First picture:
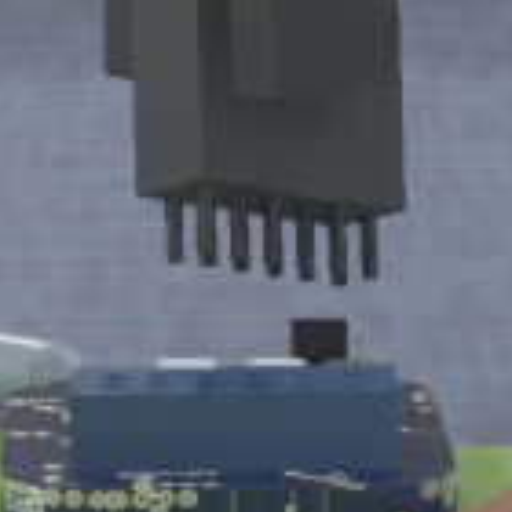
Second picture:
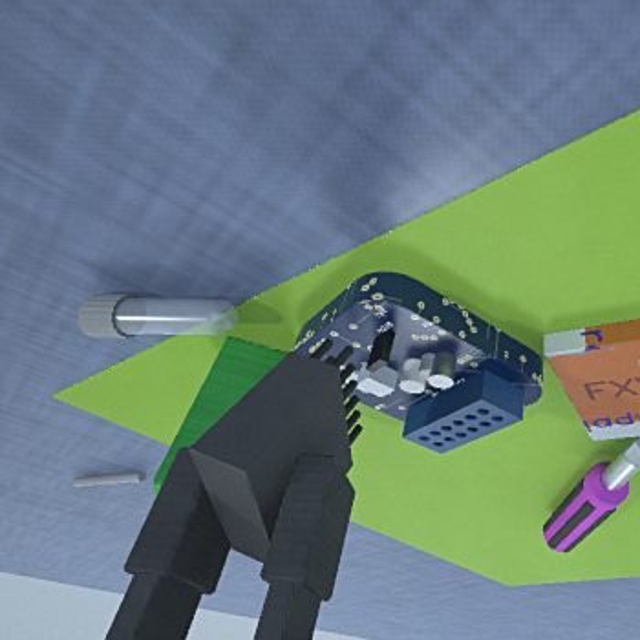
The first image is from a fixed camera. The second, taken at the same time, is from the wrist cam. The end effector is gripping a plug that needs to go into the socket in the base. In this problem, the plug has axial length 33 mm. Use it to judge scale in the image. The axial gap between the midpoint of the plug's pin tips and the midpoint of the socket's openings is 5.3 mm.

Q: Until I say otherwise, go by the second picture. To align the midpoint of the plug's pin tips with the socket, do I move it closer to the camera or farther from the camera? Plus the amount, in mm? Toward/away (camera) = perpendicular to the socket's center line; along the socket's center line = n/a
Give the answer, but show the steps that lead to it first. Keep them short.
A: The second picture: leading end at (345, 386), socket at (459, 429)
The first picture: leading end at (273, 269), socket at (233, 379)
Let g be the gap along the axis, d the offset away from the second picture's camera, and s the offset to the right in the second picture
s ≈ -29.6 mm
In the second picture it looks -6.2 mm out along the axis: 0.91 g + 0.42 d + 0.05 s = -6.2
In the first picture it looks 4.6 mm across the axis (right is positive): -0.86 d + 0.52 s = 4.6
Solving: g = 5.5 mm, d = -23.2 mm
Final answer: 23.2 mm farther
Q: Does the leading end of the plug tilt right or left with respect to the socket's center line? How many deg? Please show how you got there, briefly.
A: Leading end at (345, 386)
30 mm back along its center line: (248, 501)
If it were straight, that would be at (301, 528)
The difference has a component of 54.7 px left
At about 5.64 px/mm, that's 54.7 / 5.64 = 9.7 mm
Its back end leans asin(9.7 / 30) = 19° that way, so its leading end points right
Final answer: 19 deg right
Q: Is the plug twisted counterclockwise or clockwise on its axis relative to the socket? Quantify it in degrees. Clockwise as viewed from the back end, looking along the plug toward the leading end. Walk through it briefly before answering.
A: Across its leading end, its midline runs from (331, 382) to (359, 391)
Matched to the socket, that would run from (334, 376) to (356, 397)
So it's rolled about 41° counterclockwise
Final answer: 41 deg counterclockwise
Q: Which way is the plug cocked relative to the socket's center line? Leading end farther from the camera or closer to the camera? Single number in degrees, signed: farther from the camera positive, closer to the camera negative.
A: 10
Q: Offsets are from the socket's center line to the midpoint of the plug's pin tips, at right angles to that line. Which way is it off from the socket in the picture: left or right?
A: Left
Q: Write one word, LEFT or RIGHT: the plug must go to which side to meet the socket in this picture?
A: RIGHT
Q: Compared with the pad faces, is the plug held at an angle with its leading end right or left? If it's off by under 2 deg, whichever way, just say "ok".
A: right
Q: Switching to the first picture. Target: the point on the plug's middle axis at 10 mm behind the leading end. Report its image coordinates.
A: (271, 183)
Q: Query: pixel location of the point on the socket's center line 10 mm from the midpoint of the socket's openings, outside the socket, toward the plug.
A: (233, 287)
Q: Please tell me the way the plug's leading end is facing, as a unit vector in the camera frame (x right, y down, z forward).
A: [0.01, 0.99, -0.14]
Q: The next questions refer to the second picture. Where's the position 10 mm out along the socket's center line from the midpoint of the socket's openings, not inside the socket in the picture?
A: (454, 465)
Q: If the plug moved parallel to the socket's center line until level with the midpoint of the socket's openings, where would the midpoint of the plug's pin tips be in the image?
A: (351, 366)
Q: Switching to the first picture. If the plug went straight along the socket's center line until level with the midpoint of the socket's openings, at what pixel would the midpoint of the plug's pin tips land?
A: (273, 315)
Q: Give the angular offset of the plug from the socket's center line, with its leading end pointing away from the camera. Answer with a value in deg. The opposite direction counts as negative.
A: -21
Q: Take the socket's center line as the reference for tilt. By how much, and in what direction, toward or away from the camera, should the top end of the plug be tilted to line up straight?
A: 21° toward the camera
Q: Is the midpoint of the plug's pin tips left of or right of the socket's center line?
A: right
